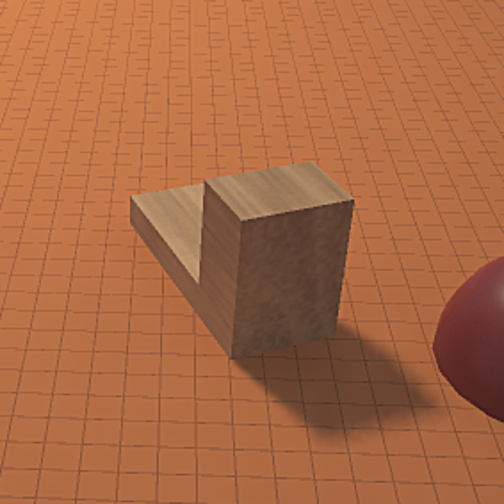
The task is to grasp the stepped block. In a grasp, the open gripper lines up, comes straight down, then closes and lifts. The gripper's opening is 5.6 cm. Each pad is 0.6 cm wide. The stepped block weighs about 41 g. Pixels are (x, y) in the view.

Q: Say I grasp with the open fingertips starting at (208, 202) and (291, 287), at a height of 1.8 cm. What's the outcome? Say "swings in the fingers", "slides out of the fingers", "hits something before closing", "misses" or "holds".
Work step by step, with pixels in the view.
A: Way in: a finger hits the stepped block at (299, 207).
Answer: hits something before closing
